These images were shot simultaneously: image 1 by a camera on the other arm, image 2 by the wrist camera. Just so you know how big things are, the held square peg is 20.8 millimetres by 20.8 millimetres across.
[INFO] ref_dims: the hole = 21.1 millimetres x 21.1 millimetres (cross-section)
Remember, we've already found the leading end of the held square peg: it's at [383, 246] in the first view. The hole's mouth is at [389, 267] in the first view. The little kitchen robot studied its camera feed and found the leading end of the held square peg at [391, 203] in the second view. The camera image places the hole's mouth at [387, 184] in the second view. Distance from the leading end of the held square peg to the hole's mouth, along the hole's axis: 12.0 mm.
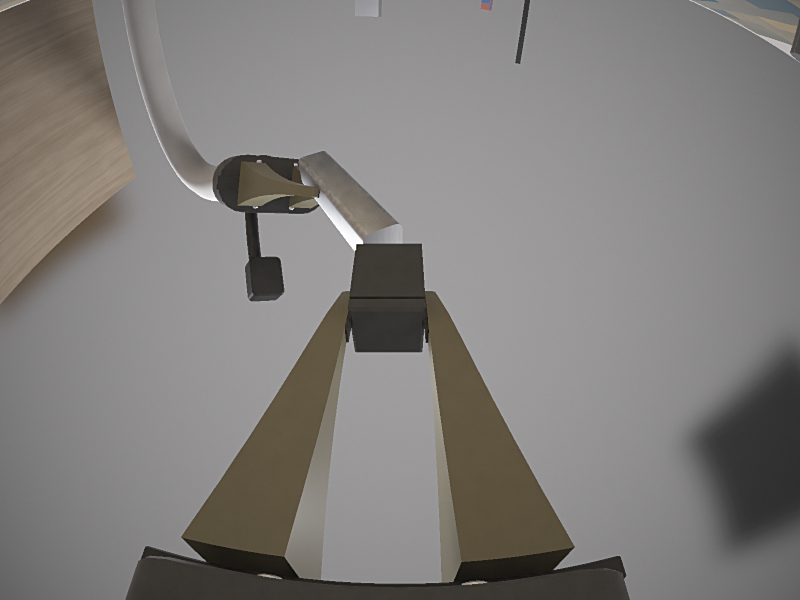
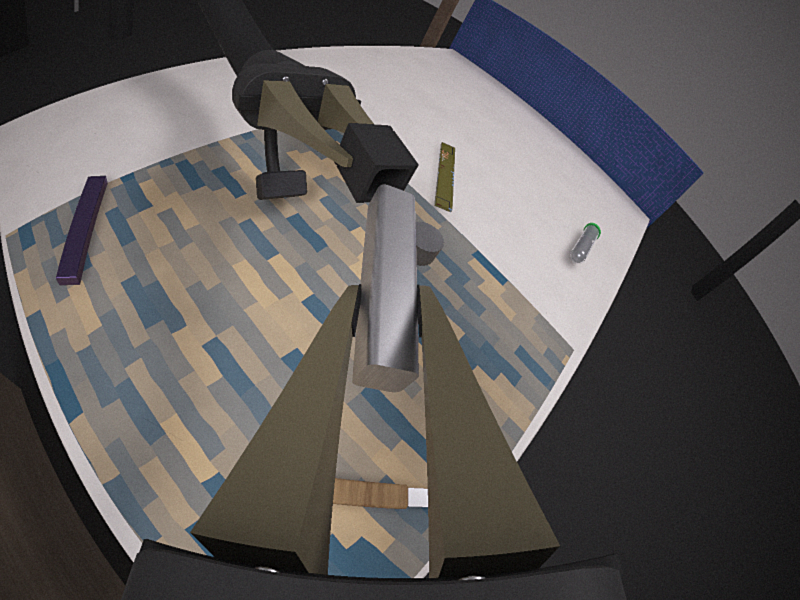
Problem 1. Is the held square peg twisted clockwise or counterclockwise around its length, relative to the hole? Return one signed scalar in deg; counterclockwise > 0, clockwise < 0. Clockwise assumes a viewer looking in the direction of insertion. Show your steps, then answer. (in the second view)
Across its tip, its midline runs from [373, 196] to [408, 209]
Matched to the hole, that would run from [372, 197] to [408, 209]
So it's rolled about 2° clockwise
So: -2
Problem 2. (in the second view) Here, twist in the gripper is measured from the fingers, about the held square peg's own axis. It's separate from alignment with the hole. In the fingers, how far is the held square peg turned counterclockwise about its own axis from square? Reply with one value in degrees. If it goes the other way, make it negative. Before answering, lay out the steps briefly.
Across its tip, its midline runs from [373, 196] to [408, 209]
Square in the fingers, that would run from [371, 203] to [410, 203]
So it's rolled about 25° clockwise
So: -25
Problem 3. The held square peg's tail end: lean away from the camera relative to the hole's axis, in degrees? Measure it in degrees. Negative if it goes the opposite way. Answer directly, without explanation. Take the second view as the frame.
-22
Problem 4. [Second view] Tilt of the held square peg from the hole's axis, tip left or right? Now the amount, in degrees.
20° right
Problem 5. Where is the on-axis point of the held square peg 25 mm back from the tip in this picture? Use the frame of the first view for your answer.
[361, 220]
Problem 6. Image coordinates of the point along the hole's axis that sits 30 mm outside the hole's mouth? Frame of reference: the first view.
[390, 228]
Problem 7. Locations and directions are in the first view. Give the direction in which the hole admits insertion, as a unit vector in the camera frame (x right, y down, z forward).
[0.00, 0.73, -0.68]
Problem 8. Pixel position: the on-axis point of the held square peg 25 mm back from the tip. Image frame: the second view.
[389, 235]
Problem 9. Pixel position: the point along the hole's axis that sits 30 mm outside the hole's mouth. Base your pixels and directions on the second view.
[412, 224]
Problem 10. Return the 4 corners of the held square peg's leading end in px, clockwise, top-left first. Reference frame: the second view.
[380, 182], [417, 196], [400, 222], [365, 210]
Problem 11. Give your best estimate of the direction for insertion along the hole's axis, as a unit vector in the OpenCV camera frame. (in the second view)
[-0.44, -0.83, 0.35]
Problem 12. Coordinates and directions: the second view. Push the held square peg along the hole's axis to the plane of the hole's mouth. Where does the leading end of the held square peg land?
[381, 187]
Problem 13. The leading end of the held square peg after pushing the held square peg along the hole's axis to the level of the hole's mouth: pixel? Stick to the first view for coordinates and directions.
[382, 262]
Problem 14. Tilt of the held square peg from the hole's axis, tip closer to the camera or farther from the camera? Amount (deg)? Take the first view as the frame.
3° closer
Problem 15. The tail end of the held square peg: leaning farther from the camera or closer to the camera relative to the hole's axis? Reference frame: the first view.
farther
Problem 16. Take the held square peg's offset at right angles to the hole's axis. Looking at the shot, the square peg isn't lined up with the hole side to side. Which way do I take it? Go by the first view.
Right
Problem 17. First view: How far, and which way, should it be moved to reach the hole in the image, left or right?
3.1 mm right
